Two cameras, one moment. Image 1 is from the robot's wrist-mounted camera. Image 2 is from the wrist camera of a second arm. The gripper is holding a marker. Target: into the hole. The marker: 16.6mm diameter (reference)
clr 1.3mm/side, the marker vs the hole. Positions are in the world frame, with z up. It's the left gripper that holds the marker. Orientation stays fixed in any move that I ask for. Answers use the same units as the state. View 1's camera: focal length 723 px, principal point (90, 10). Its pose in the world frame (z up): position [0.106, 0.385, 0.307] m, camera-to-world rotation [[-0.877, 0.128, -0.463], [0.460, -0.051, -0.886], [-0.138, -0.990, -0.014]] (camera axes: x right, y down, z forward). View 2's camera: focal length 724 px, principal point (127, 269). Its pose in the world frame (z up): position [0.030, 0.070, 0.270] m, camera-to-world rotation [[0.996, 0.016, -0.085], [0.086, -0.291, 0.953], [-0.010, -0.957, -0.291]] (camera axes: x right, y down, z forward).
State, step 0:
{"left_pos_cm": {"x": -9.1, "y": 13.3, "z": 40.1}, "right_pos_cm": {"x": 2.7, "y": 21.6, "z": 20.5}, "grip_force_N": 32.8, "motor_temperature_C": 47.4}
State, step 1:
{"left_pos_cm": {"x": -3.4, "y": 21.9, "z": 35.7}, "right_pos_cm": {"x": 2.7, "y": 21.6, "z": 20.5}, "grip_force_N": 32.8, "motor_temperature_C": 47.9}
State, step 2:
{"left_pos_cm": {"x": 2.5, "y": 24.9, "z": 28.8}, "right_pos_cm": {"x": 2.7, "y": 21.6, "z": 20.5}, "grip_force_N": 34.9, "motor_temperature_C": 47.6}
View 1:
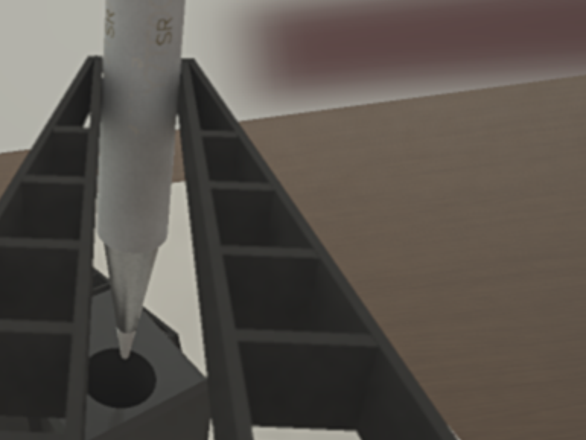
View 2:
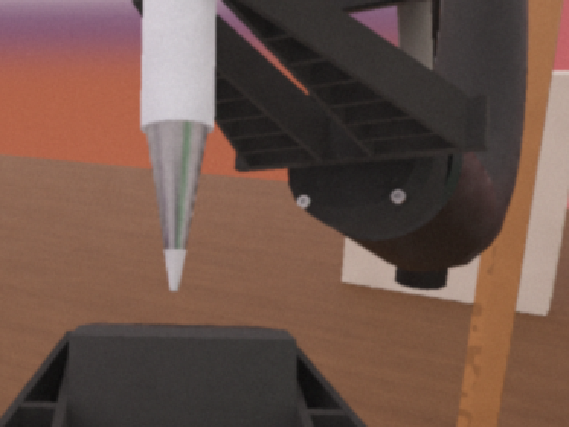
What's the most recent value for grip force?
34.9 N
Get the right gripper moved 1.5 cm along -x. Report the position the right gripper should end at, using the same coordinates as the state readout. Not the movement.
{"x": 1.2, "y": 21.6, "z": 20.5}
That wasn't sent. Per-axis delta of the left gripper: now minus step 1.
{"x": 5.9, "y": 3.0, "z": -6.9}
